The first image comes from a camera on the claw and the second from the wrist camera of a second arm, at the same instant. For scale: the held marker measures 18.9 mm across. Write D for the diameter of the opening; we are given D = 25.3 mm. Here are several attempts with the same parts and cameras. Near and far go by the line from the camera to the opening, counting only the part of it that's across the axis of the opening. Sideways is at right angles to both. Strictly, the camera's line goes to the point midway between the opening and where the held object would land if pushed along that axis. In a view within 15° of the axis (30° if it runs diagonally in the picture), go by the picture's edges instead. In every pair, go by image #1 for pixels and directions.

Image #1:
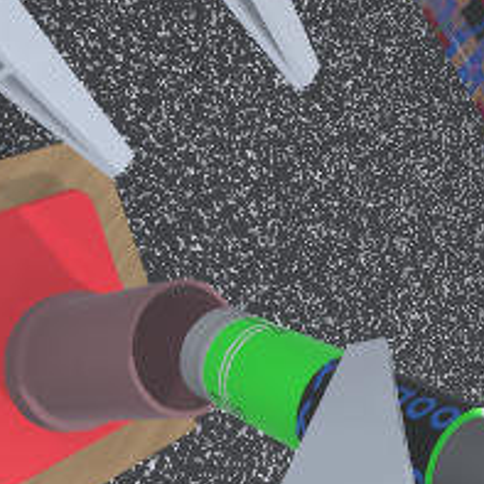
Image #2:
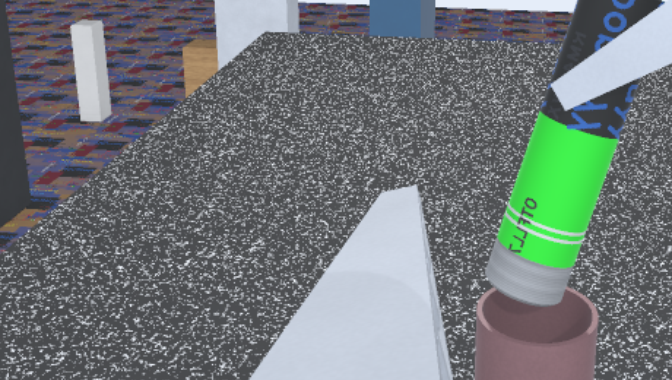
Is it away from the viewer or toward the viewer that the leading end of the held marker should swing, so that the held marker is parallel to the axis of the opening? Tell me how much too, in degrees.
7 degrees toward
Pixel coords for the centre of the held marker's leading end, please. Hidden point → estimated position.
[219, 352]
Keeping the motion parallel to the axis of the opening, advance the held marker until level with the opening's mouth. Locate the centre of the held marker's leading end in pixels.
[211, 353]

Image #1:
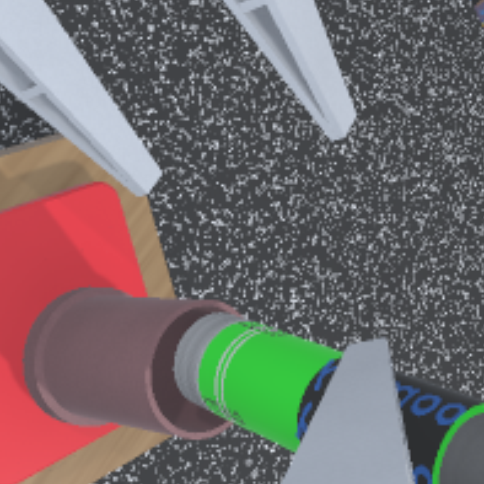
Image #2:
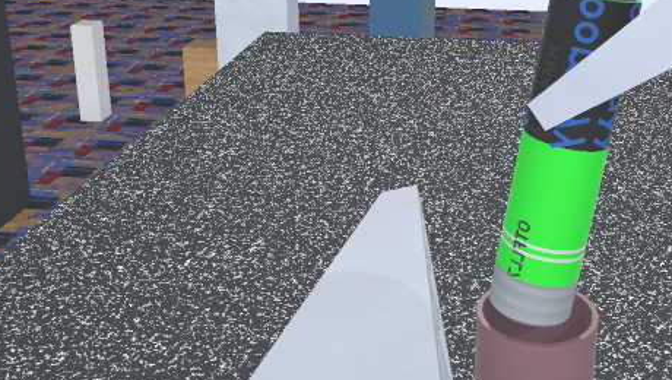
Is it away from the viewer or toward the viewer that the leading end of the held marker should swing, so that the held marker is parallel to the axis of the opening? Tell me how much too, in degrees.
3 degrees toward
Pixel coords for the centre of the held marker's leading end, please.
[212, 357]
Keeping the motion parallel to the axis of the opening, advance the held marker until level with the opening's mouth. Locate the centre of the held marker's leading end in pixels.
[207, 357]

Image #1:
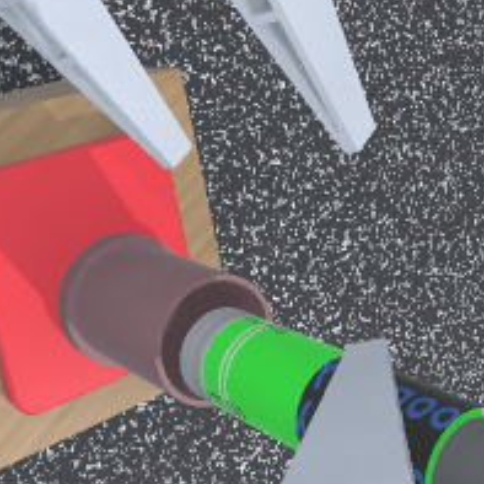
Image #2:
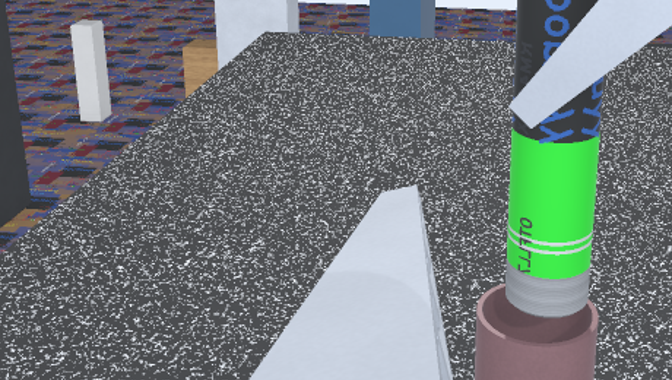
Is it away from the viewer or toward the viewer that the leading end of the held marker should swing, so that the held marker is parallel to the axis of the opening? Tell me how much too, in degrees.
0 degrees
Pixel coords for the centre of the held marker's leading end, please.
[219, 352]
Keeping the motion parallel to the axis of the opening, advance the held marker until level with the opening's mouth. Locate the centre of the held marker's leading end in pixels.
[210, 348]

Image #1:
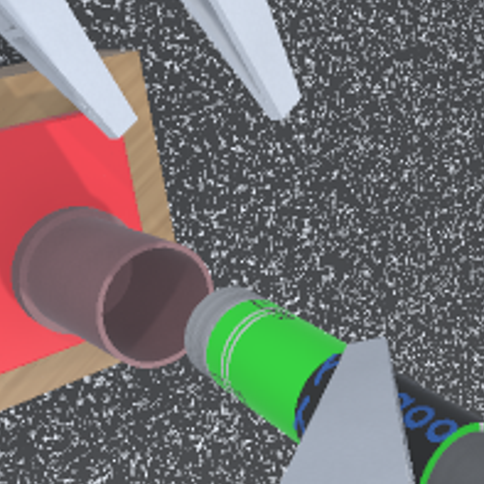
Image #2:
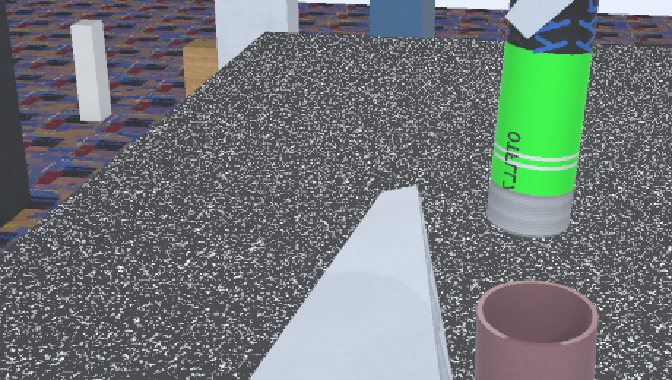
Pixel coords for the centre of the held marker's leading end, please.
[224, 329]
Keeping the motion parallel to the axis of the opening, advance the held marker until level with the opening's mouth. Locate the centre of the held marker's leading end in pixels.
[177, 309]
